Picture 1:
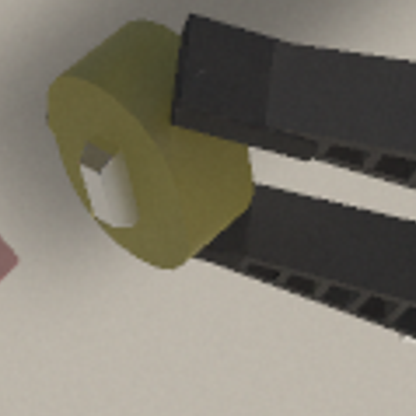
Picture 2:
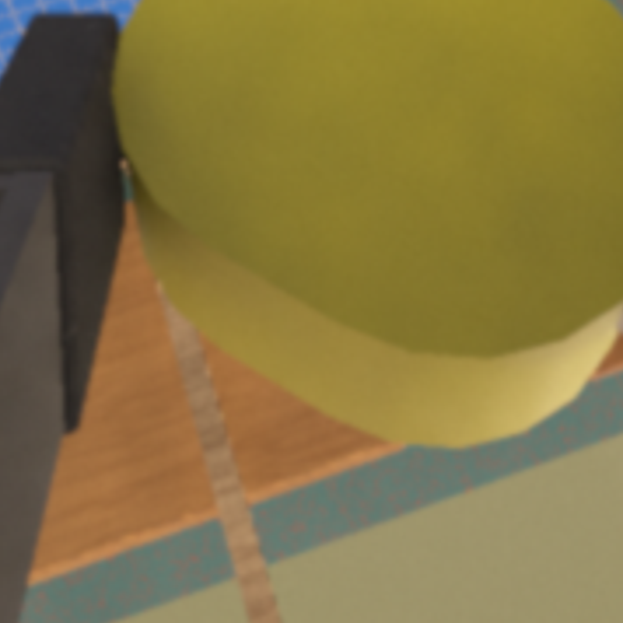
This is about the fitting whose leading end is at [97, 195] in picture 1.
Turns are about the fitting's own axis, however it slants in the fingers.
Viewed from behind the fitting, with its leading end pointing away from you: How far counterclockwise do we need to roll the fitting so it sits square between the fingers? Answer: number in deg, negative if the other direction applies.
32
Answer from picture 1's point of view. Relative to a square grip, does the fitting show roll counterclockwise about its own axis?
Yes
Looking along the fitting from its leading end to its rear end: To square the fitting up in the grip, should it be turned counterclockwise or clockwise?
Clockwise
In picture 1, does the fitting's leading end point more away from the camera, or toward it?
Toward
